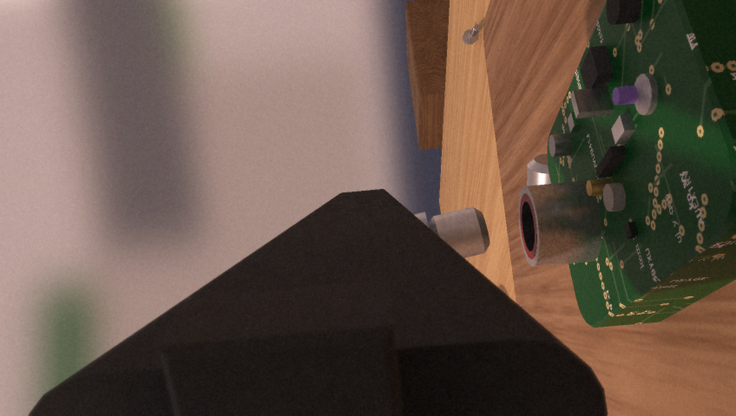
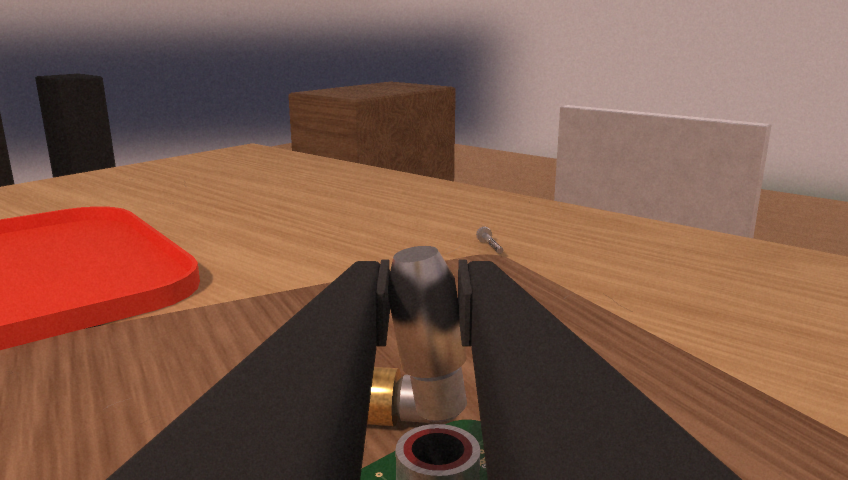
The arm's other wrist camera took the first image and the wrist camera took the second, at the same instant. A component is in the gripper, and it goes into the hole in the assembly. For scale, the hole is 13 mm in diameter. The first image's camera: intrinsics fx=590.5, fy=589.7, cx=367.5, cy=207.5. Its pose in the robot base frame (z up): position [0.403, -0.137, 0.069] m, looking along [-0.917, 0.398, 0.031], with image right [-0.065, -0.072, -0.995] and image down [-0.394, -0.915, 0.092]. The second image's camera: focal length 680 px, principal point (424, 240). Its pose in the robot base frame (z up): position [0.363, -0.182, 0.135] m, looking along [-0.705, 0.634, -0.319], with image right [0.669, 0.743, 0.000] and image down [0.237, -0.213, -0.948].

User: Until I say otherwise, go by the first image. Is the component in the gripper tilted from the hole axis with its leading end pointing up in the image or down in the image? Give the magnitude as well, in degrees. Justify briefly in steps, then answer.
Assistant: Leading end at (485, 228)
10 mm back along its center line: (447, 237)
If it were straight, that would be at (446, 231)
The difference has a component of 5.6 px down in the image
At about 3.89 px/mm, that's 5.6 / 3.89 = 1.4 mm
Its back end leans asin(1.4 / 10) = 8° that way, so its leading end points up in the image
=> Up, 8°
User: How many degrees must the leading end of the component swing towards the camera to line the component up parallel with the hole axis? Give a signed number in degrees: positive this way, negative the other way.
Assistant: -3
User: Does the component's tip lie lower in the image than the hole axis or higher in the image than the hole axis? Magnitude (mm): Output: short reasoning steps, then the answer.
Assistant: Leading end at (485, 228), hole at (528, 226)
Gap along the axis ≈ 11.2 mm
Pushed straight in, it lands at (529, 224)
Its miss has a component of 1.9 px up in the image
Scale that way ≈ 3.9 px/mm
Offset = 1.9 / 3.9 = 0.5 mm
=> Higher, 0.5 mm
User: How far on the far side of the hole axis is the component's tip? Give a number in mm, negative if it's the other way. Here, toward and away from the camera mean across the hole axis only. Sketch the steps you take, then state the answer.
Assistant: The first image: leading end at (485, 228), hole at (528, 226)
The second image: leading end at (442, 411), hole at (437, 448)
Let g be the gap along the axis, d the offset away from the first image's camera, and s the offset downward in the first image
s ≈ -0.5 mm
In the first image it looks 10.6 mm out along the axis: 0.97 g + 0.23 d = 10.6
In the second image it looks 1.0 mm across the axis (right is positive): -0.39 d - 0.92 s = 1.0
Solving: g = 11.3 mm, d = -1.4 mm
=> -1.4
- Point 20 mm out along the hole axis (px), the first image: (450, 233)
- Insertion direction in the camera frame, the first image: [1.00, -0.09, -0.03]
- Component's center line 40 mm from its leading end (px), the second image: (416, 257)
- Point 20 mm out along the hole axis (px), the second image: (438, 376)
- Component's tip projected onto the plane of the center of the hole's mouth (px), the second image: (442, 451)
